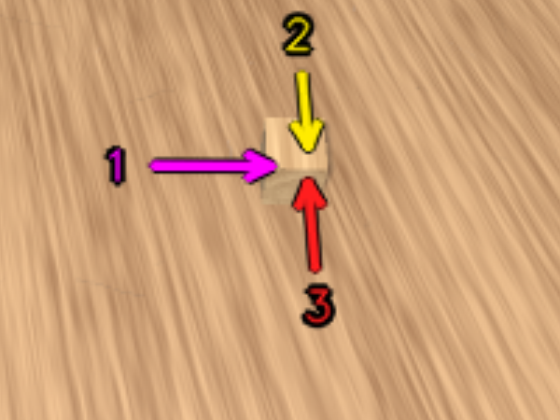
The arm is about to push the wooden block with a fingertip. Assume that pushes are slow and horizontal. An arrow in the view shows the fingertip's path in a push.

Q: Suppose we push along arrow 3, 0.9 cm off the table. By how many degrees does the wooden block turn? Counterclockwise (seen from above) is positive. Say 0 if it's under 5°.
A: 20
